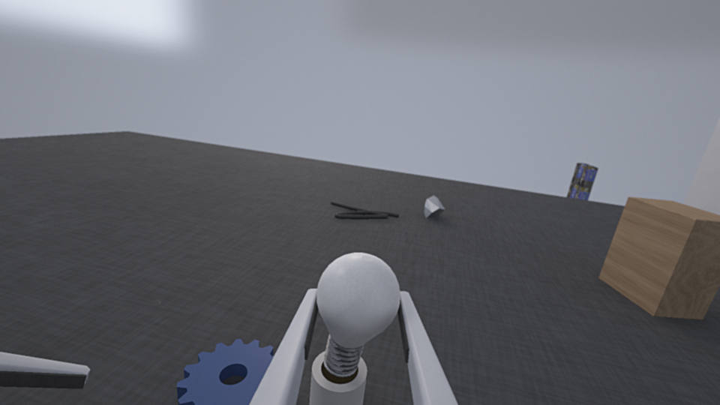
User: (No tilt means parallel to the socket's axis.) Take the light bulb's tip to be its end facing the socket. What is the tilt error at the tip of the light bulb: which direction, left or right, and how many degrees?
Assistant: Left, 7°
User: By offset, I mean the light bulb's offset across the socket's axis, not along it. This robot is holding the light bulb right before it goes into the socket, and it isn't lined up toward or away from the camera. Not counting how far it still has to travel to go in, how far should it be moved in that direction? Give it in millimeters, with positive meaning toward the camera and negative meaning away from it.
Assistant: +1.9 mm
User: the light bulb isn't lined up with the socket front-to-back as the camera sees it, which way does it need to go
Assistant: forward, toward the camera
